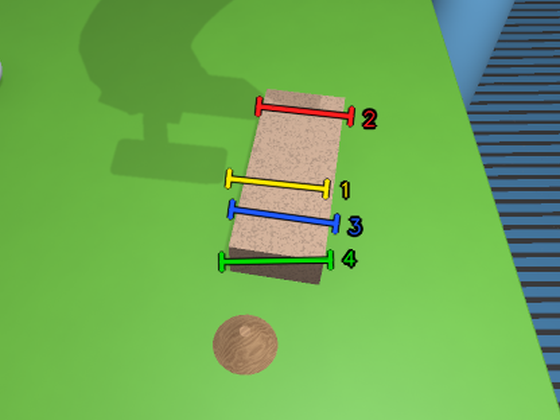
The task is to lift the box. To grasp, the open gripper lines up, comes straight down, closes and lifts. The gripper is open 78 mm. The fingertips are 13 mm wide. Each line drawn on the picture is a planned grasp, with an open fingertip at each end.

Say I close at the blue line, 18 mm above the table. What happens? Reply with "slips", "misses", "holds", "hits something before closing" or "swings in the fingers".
holds
